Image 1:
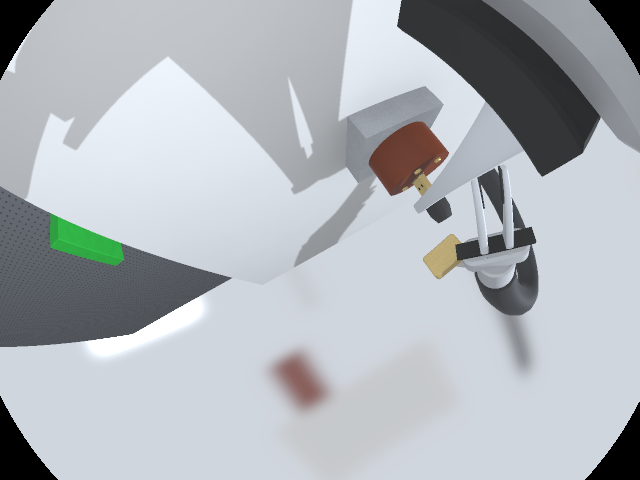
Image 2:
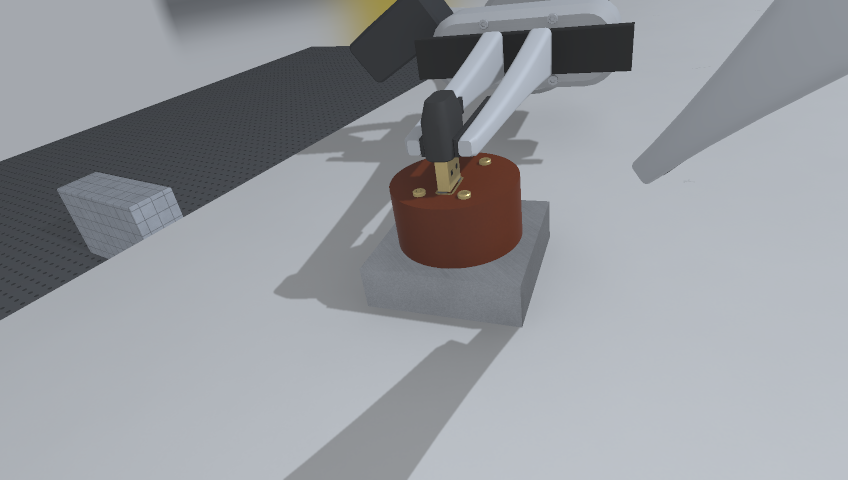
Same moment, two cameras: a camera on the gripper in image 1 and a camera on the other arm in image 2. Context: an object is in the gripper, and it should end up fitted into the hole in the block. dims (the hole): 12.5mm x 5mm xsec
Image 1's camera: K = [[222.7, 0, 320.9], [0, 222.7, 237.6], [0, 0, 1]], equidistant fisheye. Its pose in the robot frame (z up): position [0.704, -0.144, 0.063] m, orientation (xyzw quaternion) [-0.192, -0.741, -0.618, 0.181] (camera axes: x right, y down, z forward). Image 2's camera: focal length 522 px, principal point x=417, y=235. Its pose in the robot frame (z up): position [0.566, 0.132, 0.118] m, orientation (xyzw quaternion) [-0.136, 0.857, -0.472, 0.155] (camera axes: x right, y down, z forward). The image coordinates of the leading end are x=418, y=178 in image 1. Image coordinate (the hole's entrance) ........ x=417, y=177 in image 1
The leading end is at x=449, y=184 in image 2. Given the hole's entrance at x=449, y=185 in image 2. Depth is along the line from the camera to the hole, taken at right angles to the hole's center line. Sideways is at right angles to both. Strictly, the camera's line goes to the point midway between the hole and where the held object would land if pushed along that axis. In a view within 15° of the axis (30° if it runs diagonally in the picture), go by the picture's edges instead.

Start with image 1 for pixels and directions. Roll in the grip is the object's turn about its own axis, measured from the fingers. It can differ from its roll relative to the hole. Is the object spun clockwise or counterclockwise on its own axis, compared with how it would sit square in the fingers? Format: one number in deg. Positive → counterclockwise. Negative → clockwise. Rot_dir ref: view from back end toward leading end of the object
0
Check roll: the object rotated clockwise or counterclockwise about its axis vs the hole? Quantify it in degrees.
0°
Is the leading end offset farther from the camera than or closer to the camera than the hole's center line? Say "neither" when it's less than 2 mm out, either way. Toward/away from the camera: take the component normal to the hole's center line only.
neither
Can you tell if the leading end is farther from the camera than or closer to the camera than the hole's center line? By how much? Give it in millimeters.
0 mm
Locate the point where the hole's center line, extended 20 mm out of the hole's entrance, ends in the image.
x=435, y=204
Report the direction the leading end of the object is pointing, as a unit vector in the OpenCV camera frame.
[-0.50, -0.85, 0.17]
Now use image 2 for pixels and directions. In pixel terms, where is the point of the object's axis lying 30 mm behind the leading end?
x=439, y=98
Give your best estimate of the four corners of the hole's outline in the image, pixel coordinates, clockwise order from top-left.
x=448, y=177, x=462, y=177, x=451, y=193, x=437, y=193
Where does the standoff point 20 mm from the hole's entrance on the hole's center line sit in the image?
x=443, y=130
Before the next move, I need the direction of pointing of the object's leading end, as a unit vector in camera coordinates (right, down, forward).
[0.14, 0.85, 0.51]
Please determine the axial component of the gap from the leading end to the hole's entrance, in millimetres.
0 mm
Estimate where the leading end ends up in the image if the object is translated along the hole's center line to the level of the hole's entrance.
x=449, y=185
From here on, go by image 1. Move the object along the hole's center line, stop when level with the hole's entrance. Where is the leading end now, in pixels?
x=417, y=177
